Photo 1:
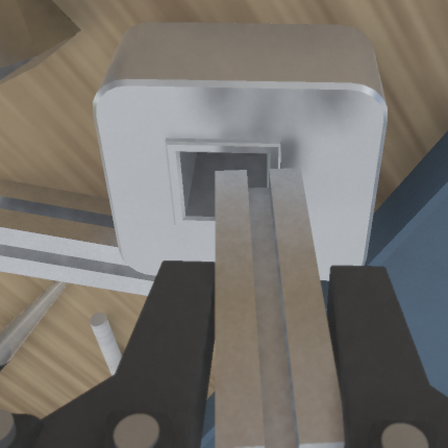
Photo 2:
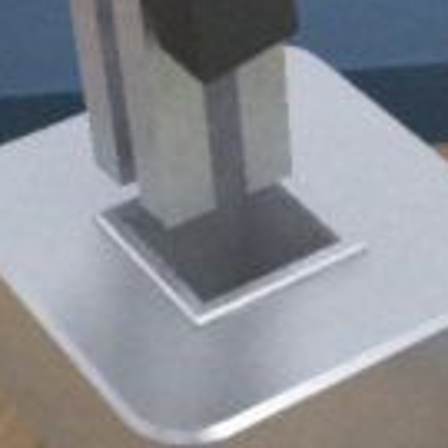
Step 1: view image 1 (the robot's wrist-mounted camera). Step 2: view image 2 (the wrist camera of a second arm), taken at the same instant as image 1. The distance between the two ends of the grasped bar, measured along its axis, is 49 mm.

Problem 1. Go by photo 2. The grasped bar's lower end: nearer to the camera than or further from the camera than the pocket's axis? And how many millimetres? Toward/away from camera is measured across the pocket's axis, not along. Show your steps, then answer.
Photo 2: tip at [192, 169], pocket at [228, 227]
Photo 1: tip at [257, 201], pocket at [224, 188]
Let g be the gap along the axis, d the offset away from photo 2's camera, and s the offset to the right in photo 2
s ≈ -3.4 mm
In photo 2 it looks 6.2 mm out along the axis: 0.77 g + 0.64 d + 0.01 s = 6.2
In photo 1 it looks 6.3 mm across the axis (right is positive): 0.91 d - 0.4 s = 6.3
Solving: g = 3.6 mm, d = 5.4 mm
Answer: 5.4 mm further
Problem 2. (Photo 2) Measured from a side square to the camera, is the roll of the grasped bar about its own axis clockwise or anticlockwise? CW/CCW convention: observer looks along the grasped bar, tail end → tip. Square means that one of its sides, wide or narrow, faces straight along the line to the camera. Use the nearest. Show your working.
Across its tip, its midline runs from [131, 195] to [252, 144]
Square to the camera, that would run from [121, 177] to [264, 161]
So it's rolled about 28° anticlockwise
Answer: anticlockwise
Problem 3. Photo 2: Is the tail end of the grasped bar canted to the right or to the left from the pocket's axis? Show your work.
Tip at [192, 169]
10 mm back along its center line: [183, 85]
If it were straight, that would be at [188, 89]
The difference has a component of 4.8 px to the left
At about 9.98 px/mm, that's 4.8 / 9.98 = 0.5 mm
Its tail end leans asin(0.5 / 10) = 3° that way, so its tip points to the right
Answer: left
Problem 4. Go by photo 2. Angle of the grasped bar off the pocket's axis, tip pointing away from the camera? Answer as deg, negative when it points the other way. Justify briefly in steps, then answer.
Tip at [192, 169]
10 mm back along its center line: [183, 85]
If it were straight, that would be at [188, 89]
The difference has a component of 4.5 px further from the camera
At about 5.8 px/mm, that's 4.5 / 5.8 = 0.8 mm
Its tail end leans asin(0.8 / 10) = 5° that way, so its tip points nearer to the camera
Answer: -5
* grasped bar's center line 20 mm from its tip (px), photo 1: [265, 287]
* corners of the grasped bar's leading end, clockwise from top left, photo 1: [214, 170], [300, 167], [297, 229], [218, 232]
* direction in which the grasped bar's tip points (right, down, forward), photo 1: [-0.05, -0.60, 0.80]
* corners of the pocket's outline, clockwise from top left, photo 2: [123, 215], [249, 162], [335, 239], [204, 299]
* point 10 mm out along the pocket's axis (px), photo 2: [225, 149]
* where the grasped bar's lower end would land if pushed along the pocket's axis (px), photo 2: [194, 196]
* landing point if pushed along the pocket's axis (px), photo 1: [258, 188]
